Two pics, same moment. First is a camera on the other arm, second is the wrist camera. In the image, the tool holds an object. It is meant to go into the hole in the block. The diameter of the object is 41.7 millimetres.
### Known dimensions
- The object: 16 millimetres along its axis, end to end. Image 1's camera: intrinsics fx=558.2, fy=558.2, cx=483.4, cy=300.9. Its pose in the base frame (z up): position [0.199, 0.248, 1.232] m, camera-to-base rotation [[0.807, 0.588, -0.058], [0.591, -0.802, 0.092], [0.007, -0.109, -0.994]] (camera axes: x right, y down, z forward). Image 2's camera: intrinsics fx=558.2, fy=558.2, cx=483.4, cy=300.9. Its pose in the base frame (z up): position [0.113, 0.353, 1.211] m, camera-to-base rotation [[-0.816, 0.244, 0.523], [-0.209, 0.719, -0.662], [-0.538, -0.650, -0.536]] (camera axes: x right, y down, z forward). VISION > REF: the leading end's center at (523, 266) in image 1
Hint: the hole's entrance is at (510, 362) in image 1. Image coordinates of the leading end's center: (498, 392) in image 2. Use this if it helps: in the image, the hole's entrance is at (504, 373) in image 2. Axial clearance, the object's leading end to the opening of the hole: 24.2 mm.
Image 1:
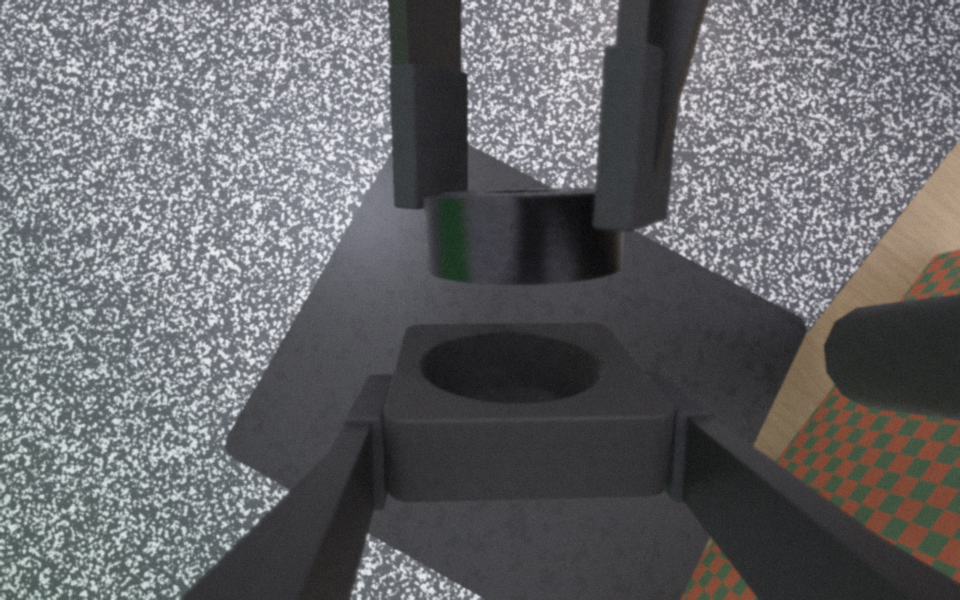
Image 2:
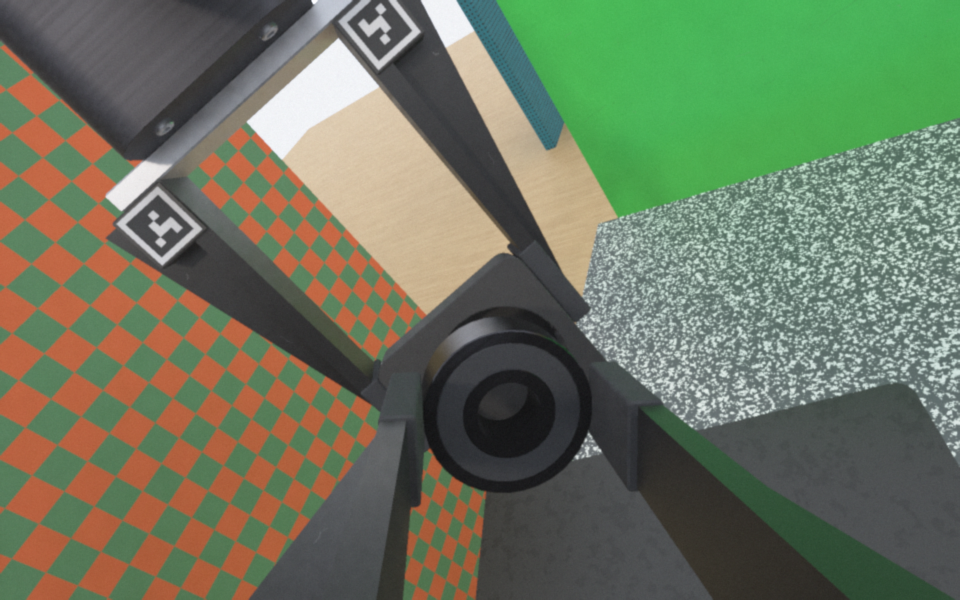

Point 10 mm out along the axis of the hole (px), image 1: (511, 322)
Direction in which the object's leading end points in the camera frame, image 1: [0.03, 0.97, 0.23]
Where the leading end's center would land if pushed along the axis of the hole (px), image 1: (520, 369)

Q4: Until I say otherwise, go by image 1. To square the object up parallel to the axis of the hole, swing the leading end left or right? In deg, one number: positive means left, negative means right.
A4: 2

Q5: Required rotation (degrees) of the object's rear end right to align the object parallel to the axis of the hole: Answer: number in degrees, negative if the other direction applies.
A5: 2
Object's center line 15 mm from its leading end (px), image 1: (522, 195)
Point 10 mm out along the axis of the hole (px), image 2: (508, 383)

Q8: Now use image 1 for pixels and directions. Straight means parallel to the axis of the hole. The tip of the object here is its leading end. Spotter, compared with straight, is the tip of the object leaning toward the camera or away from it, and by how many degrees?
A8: Toward the camera, 3°

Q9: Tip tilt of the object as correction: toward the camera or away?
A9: As correction, the tip should be tilted 3° away from the camera.
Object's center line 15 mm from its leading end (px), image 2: (509, 412)

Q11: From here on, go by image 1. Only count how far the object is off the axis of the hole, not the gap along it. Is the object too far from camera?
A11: No

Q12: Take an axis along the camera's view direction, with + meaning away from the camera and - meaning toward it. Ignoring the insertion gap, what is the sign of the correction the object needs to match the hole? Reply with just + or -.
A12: +
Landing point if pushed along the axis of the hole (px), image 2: (490, 367)
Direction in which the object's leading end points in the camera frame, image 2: [-0.14, -0.18, 0.97]

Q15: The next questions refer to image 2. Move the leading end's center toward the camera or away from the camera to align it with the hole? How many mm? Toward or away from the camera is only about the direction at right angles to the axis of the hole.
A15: Away, 3 mm

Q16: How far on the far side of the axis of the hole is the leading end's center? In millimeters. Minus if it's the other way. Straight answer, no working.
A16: -3

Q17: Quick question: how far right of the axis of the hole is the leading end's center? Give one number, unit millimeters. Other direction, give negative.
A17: -3
